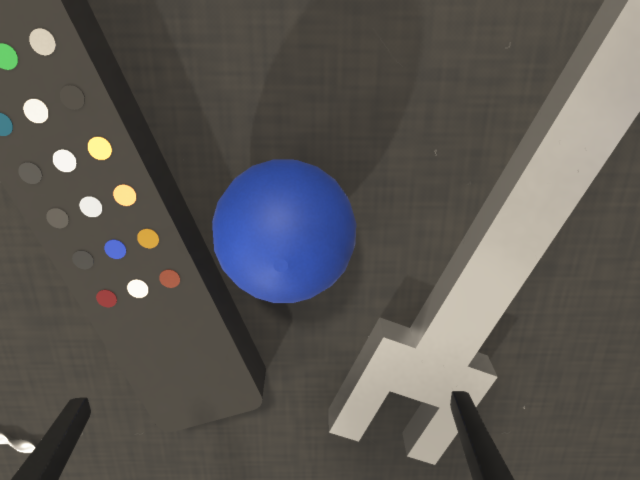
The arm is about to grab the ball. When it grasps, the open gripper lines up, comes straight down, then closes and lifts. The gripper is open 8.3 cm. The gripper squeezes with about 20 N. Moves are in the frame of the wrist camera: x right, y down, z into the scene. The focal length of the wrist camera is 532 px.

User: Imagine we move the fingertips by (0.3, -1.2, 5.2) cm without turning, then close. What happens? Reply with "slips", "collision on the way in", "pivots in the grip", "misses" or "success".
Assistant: misses

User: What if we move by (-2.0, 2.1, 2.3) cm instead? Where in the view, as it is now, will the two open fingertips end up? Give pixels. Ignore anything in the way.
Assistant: (54, 454) and (357, 448)

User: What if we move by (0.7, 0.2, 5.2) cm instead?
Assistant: (179, 361) and (433, 356)

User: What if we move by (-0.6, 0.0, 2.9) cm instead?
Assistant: (111, 373) and (403, 367)
